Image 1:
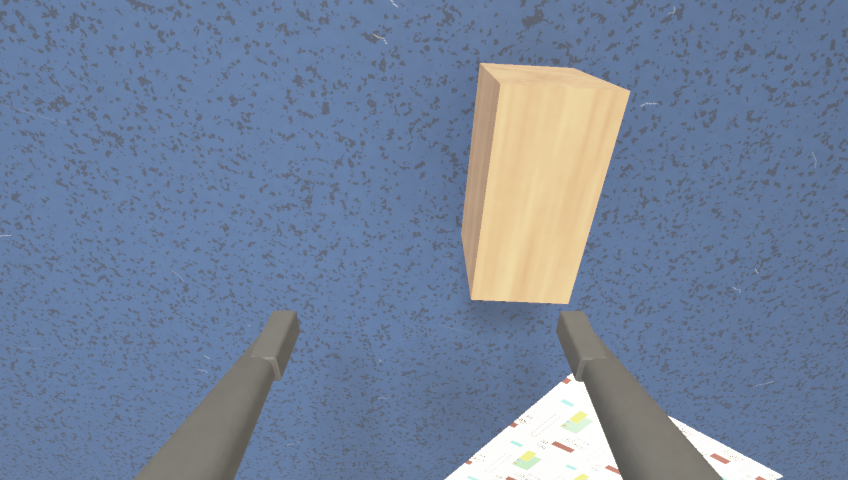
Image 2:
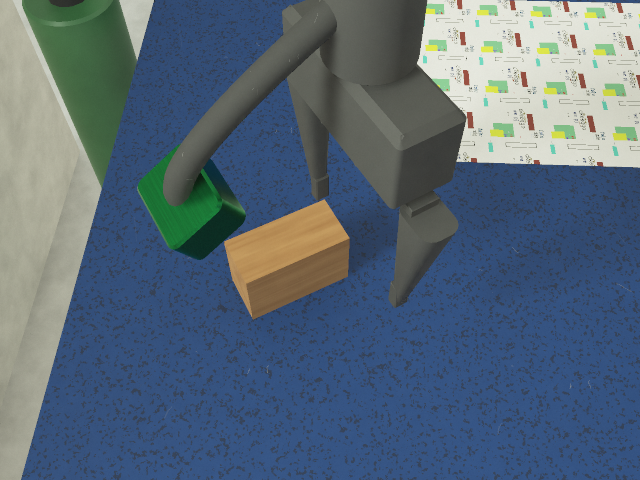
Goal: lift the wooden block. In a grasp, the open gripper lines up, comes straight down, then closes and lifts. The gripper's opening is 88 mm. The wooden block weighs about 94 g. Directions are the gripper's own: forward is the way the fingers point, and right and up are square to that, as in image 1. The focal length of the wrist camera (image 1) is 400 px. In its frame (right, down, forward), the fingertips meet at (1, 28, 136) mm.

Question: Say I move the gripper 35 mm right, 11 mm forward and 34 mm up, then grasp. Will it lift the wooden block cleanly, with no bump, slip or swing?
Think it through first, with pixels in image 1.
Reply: Open fingertips: (400, 216) and (675, 215)
Their height above the table: 60 mm
Way in: clear.
Between the pads: nothing. They close 7 mm short of it.
Answer: No.
